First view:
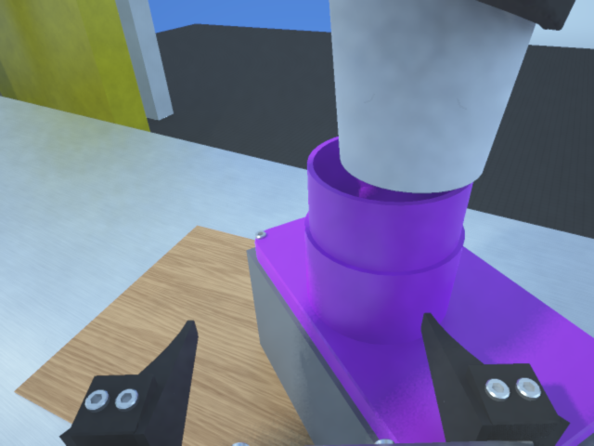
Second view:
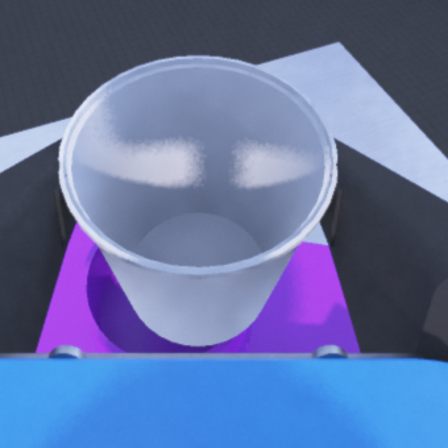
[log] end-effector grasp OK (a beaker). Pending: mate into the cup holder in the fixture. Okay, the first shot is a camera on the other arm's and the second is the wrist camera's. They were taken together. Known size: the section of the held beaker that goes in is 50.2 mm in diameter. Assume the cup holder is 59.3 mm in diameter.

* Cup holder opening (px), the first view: (388, 161)
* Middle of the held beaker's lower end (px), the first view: (409, 157)
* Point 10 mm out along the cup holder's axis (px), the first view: (390, 137)
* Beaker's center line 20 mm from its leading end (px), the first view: (416, 103)
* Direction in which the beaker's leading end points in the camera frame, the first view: [0.04, 0.82, 0.57]
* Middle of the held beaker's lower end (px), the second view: (198, 272)
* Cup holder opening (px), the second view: (168, 276)
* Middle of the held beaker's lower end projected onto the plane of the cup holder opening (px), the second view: (198, 280)
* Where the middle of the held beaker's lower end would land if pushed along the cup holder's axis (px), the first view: (407, 172)

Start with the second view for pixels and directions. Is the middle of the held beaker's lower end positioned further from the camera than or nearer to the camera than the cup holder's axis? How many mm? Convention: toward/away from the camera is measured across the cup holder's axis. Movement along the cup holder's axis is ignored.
2.2 mm nearer

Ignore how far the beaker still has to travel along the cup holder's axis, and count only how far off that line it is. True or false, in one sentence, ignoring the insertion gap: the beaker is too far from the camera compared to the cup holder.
False, it is not too far from the camera.

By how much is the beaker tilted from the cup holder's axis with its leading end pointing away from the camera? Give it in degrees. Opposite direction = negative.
0
